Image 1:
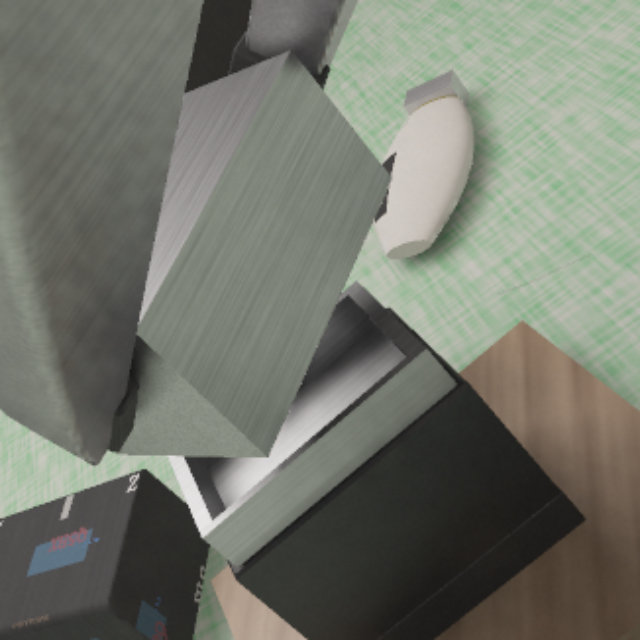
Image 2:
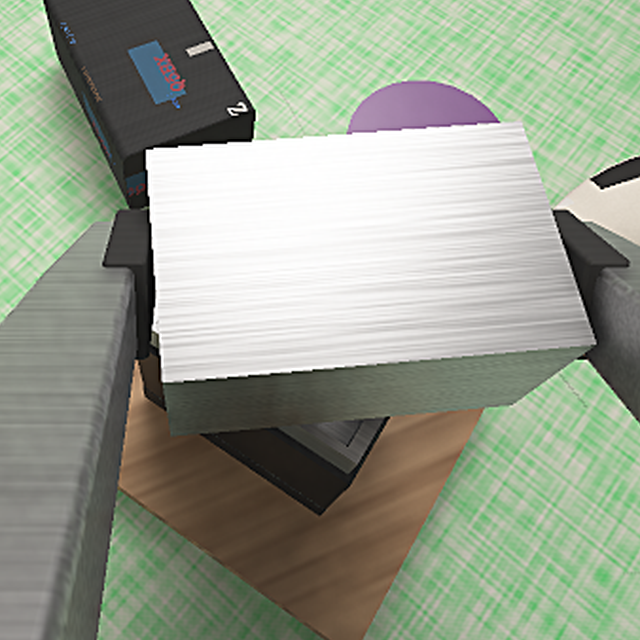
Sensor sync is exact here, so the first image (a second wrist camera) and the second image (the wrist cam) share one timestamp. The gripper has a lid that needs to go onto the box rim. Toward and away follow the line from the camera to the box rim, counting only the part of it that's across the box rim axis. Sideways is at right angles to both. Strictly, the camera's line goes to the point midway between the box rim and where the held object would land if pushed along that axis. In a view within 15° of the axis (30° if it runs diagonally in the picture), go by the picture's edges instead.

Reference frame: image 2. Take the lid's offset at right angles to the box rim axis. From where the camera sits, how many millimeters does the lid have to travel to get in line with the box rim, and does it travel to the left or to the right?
6.4 mm, to the left
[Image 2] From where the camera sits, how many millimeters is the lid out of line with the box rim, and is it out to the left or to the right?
6.4 mm, to the right
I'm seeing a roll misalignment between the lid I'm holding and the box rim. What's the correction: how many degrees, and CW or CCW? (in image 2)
40° CW
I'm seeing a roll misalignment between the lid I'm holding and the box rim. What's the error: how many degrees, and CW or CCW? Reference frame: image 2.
40° CCW
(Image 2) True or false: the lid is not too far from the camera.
True
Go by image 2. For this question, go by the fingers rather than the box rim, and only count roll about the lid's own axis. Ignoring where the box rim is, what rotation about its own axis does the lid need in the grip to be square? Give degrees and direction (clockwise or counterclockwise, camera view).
5° clockwise
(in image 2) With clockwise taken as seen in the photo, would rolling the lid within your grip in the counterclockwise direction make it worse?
Yes
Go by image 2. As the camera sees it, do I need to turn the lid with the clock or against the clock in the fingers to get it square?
with
